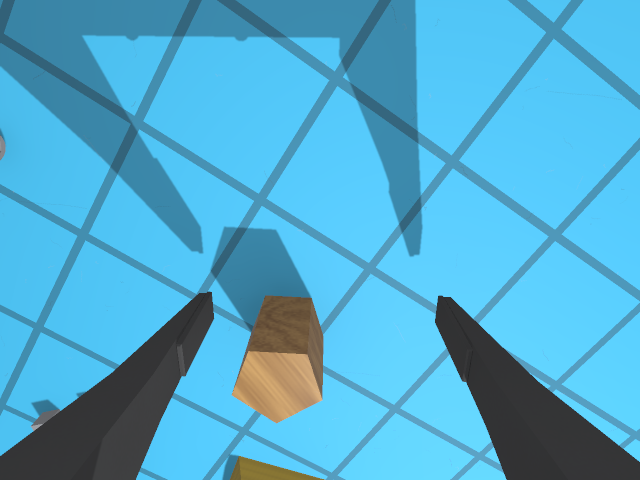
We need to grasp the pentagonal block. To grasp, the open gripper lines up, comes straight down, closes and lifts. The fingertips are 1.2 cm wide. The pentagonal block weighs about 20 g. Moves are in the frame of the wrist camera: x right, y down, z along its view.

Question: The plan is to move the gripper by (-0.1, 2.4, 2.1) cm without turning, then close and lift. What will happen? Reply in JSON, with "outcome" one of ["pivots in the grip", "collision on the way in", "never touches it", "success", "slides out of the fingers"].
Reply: {"outcome": "success"}

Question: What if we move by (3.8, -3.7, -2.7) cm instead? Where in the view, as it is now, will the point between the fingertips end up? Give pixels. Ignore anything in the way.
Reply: (440, 208)
